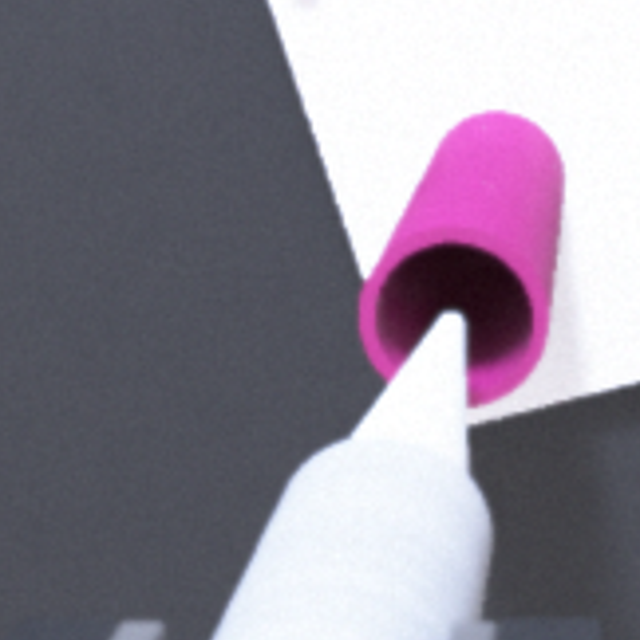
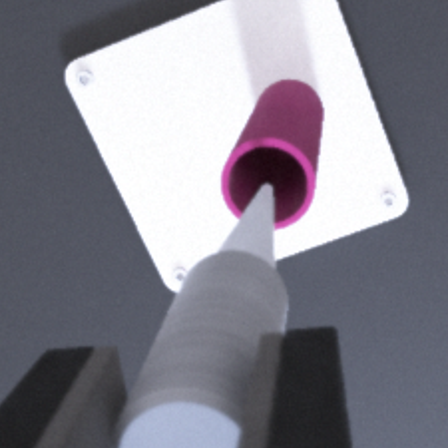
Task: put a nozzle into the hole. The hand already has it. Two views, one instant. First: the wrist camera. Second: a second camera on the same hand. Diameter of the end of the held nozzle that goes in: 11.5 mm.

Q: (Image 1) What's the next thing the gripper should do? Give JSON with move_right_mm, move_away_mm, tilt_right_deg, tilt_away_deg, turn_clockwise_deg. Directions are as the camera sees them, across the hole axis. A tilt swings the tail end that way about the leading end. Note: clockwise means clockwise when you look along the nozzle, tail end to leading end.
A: {"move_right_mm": 0.1, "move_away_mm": 0.2, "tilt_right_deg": 0, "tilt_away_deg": 0, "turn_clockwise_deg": 0}
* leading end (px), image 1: (451, 324)
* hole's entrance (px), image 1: (454, 319)
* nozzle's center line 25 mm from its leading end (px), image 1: (425, 406)
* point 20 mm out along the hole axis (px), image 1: (434, 382)
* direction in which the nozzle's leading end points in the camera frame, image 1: [0.00, -0.37, 0.93]
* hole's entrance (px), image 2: (267, 185)
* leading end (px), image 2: (267, 190)
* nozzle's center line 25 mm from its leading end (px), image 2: (254, 232)
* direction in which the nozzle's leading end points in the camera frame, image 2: [0.00, -0.37, 0.93]
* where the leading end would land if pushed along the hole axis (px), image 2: (268, 186)
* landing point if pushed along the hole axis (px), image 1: (453, 317)
